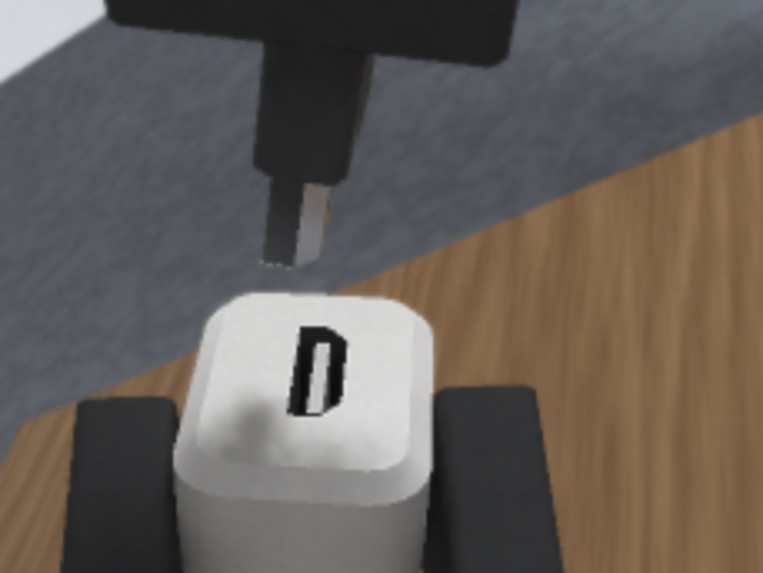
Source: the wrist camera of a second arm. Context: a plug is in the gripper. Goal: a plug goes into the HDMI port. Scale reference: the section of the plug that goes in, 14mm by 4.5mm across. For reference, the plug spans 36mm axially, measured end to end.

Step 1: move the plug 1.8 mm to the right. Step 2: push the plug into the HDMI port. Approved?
Not yet. Tilt the plug's rear end 6° to the left, pivoting on its tip. Turn it 3° anticlockwise, as seen from its rear end. Then make that move, and slide it straight in.
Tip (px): [300, 227]
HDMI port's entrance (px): [319, 369]
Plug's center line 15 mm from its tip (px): [322, 60]
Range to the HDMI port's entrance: 11.9 cm
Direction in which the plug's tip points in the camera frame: [-0.09, 0.74, 0.67]
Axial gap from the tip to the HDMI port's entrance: 15.1 mm
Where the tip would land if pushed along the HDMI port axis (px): [300, 369]
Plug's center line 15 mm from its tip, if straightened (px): [301, 58]
